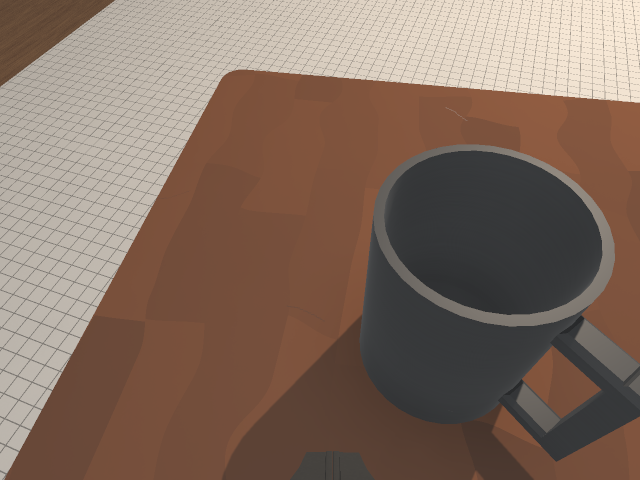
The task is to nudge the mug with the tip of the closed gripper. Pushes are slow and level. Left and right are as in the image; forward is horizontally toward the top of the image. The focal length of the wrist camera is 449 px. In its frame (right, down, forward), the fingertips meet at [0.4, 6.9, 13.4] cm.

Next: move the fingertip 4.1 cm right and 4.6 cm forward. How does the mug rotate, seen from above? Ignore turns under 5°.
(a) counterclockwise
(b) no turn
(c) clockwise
b
